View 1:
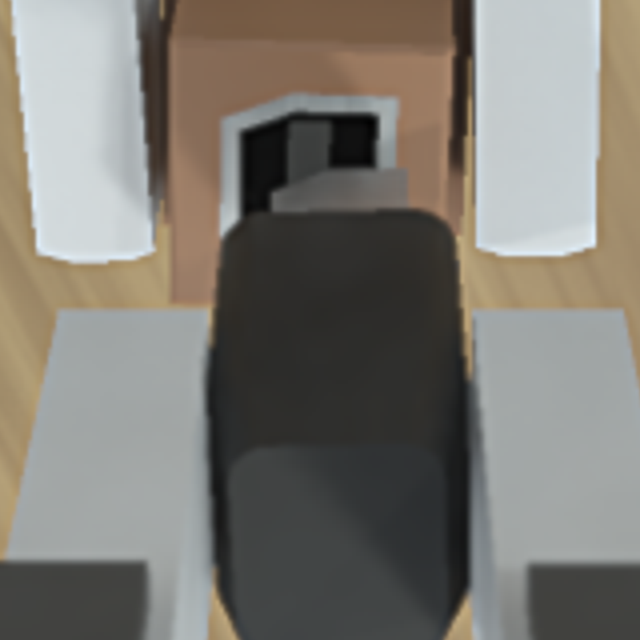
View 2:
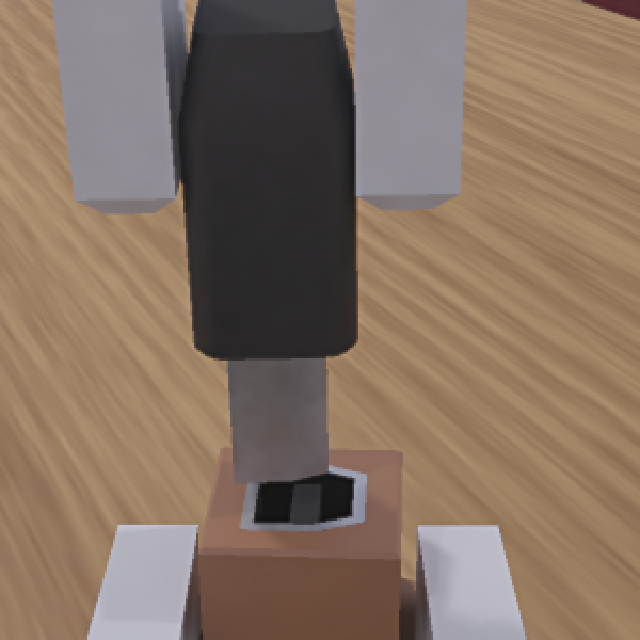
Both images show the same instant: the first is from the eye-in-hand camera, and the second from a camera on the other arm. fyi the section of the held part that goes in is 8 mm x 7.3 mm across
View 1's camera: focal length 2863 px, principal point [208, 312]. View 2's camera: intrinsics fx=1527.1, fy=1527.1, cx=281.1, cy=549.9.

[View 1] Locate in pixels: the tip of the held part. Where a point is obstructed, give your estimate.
[341, 236]
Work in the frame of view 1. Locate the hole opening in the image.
[307, 181]
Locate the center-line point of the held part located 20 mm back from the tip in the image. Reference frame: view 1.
[340, 403]
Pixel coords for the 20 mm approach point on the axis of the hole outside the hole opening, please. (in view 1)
[294, 343]
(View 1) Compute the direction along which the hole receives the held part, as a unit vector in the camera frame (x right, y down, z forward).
[0.06, -0.43, 0.90]
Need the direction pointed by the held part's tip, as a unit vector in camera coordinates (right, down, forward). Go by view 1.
[0.05, -0.43, 0.90]
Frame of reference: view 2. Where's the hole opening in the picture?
[305, 496]
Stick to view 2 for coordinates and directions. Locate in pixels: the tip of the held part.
[282, 457]
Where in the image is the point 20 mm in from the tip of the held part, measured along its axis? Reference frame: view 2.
[273, 218]
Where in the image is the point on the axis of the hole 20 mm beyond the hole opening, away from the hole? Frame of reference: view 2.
[303, 258]
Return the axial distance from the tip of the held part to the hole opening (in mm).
2.2
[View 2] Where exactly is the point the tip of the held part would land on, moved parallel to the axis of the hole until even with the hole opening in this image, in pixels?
[282, 481]
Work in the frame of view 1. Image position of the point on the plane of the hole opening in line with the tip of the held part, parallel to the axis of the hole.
[342, 220]
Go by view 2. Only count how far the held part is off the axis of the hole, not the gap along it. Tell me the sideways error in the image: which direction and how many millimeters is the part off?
Left, 1.8 mm
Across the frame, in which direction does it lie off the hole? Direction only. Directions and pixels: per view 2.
left
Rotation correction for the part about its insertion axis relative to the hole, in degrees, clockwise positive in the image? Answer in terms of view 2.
+3.4
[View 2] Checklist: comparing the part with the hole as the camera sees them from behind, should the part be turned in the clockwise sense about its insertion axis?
Yes
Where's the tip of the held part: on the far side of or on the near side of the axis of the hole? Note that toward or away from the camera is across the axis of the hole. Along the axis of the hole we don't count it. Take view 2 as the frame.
far side
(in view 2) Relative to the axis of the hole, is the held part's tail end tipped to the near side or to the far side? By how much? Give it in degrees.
0.5° to the near side
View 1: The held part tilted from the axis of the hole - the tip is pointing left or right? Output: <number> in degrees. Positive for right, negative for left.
-1.0
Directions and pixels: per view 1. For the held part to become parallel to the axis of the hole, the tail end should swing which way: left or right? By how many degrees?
1.0° left
